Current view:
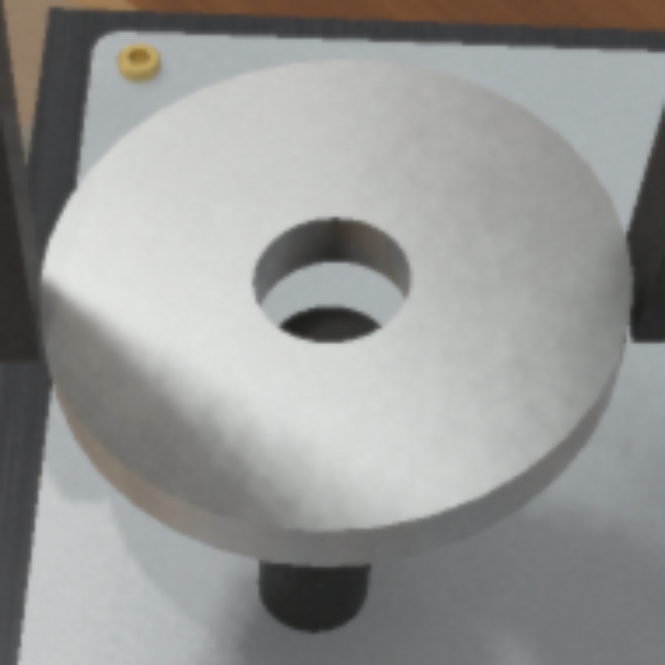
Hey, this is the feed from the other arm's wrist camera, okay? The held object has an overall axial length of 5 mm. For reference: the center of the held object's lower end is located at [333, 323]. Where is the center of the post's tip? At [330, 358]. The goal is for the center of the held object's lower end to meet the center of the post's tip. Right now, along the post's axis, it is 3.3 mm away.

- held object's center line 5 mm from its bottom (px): [331, 281]
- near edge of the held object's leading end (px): [313, 568]
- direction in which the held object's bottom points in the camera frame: [0.08, 0.44, 0.89]
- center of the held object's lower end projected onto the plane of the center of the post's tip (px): [331, 349]
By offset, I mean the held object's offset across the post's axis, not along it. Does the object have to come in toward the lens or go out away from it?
in
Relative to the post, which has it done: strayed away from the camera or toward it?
away
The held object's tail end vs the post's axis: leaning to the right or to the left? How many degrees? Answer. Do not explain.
4.0° left
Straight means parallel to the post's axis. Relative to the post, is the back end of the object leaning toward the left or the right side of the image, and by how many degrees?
Toward the left side, 4.0 degrees
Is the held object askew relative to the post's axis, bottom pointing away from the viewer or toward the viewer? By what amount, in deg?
0.4° away
